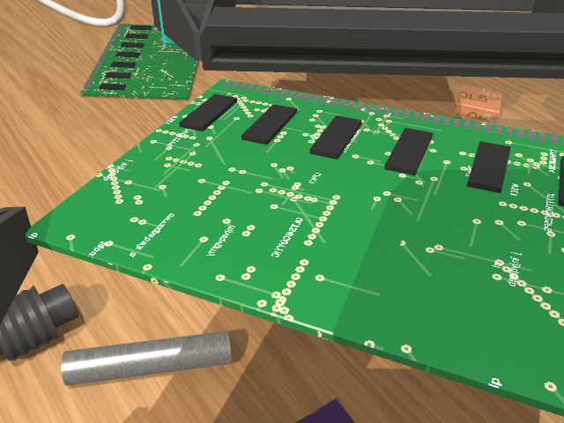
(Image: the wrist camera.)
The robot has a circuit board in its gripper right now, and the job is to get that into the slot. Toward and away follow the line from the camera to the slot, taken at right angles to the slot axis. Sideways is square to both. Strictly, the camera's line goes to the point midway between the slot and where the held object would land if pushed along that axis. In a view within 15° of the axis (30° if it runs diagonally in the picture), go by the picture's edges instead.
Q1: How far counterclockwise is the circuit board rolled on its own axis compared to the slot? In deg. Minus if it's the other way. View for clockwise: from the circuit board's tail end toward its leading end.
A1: 1
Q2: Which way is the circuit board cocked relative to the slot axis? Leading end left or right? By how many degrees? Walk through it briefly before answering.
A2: Leading end at (431, 117)
50 mm back along its center line: (359, 269)
If it were straight, that would be at (494, 294)
The difference has a component of 118.0 px left
At about 7.45 px/mm, that's 118.0 / 7.45 = 15.8 mm
Its tail end leans asin(15.8 / 50) = 18° that way, so its leading end points right
Answer: Right, 18°
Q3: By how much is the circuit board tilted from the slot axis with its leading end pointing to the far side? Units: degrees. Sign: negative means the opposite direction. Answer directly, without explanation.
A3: 10
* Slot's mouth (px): (408, 57)
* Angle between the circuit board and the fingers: 22°
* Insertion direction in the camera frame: [0.05, -0.61, 0.79]
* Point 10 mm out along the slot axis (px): (414, 74)
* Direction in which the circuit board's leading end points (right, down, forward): [0.40, -0.55, 0.73]
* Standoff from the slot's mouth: 32.5 mm
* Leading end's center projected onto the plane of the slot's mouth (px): (410, 56)
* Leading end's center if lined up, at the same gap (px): (429, 119)
